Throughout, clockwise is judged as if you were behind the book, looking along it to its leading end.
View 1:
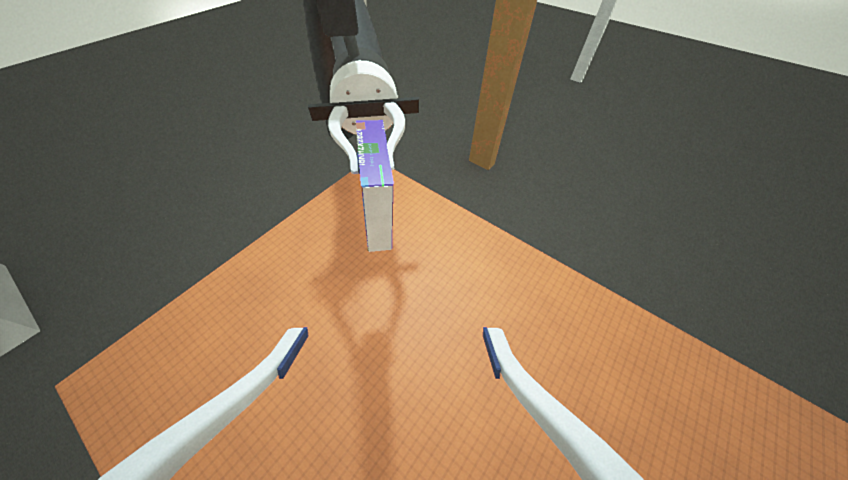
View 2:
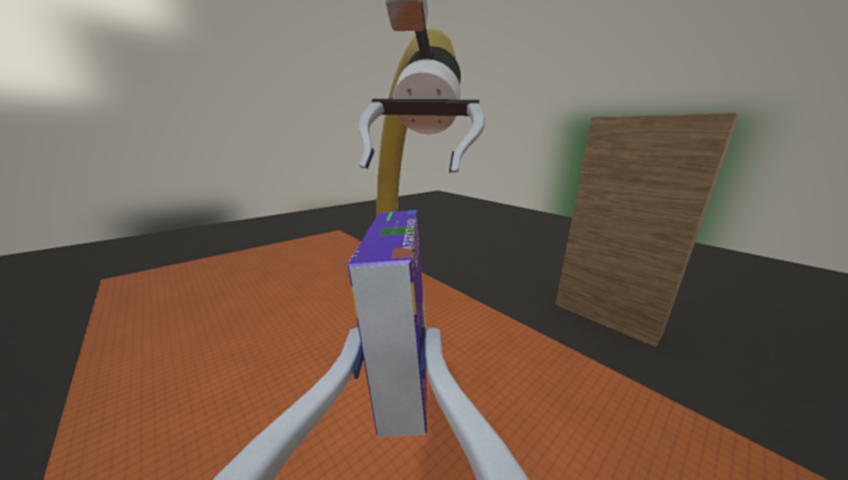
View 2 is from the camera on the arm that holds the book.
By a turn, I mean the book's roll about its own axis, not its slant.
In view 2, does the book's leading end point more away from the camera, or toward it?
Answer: away

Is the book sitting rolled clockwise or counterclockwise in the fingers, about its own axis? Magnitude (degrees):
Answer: 4° counterclockwise
